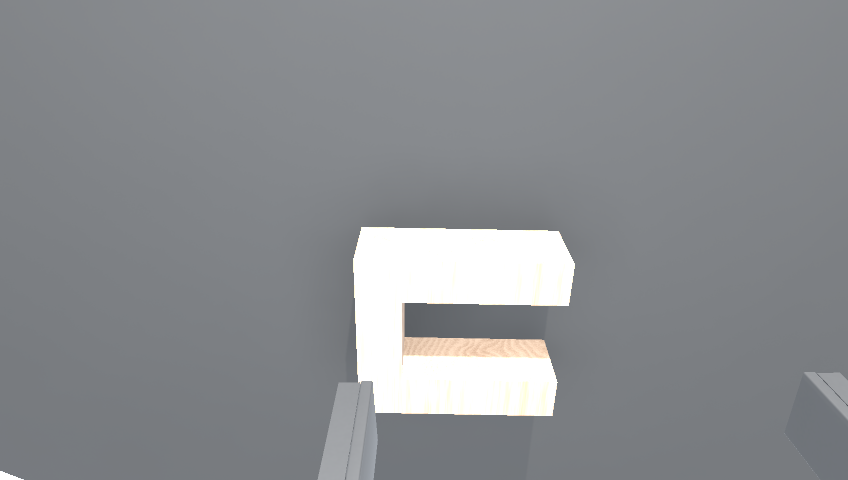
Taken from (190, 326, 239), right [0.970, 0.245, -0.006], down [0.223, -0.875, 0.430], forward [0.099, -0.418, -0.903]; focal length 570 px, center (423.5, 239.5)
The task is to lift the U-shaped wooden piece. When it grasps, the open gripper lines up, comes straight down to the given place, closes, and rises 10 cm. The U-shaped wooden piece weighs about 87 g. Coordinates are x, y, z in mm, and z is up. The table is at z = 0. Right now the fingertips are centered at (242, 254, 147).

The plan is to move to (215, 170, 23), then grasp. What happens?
It's held firmly, and lifts cleanly.

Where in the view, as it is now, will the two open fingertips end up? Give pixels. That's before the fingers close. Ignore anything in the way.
(303, 348) and (489, 344)
